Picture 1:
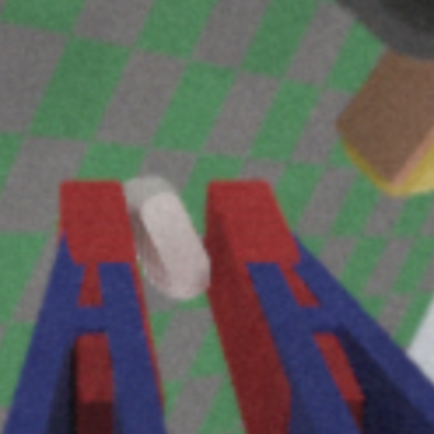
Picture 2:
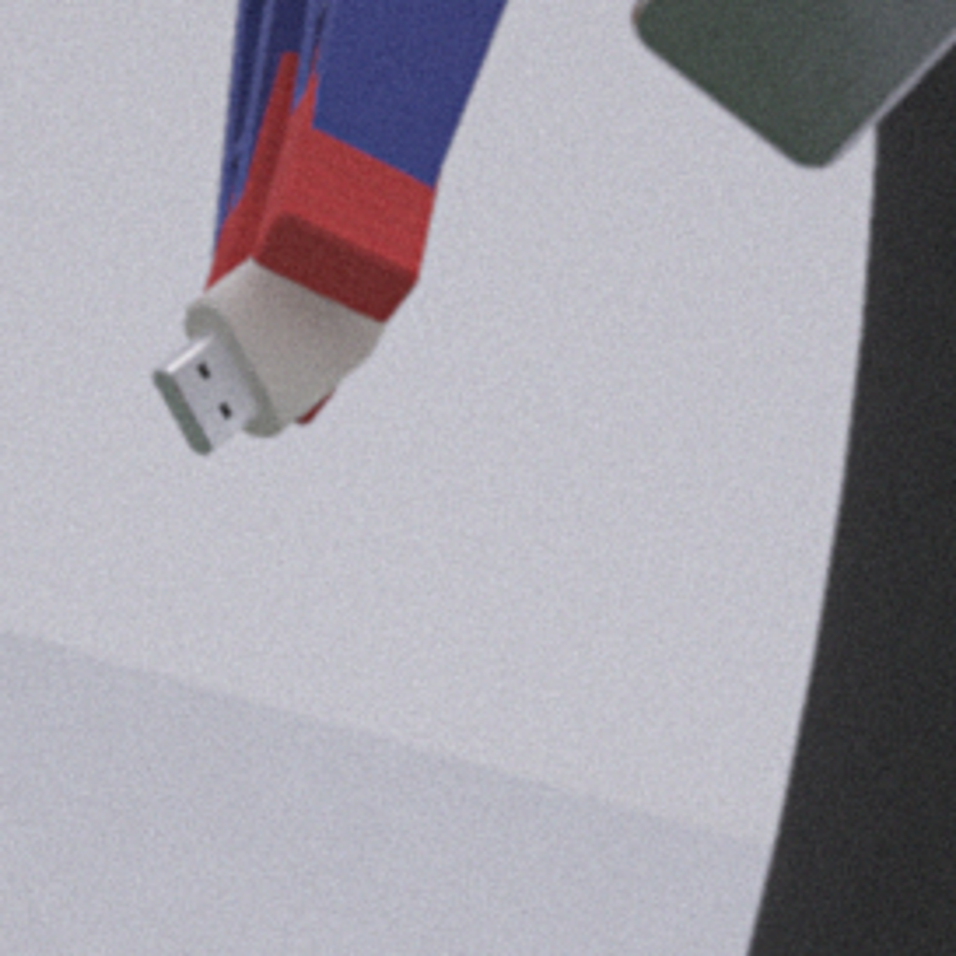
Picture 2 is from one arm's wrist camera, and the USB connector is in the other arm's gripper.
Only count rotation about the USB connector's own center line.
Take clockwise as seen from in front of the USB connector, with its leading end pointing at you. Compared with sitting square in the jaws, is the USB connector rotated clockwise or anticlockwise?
Clockwise
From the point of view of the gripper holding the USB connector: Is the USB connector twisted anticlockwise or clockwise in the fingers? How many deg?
26 degrees anticlockwise
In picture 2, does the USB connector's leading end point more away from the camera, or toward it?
Toward
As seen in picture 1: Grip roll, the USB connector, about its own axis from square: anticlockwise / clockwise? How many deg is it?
26 degrees anticlockwise
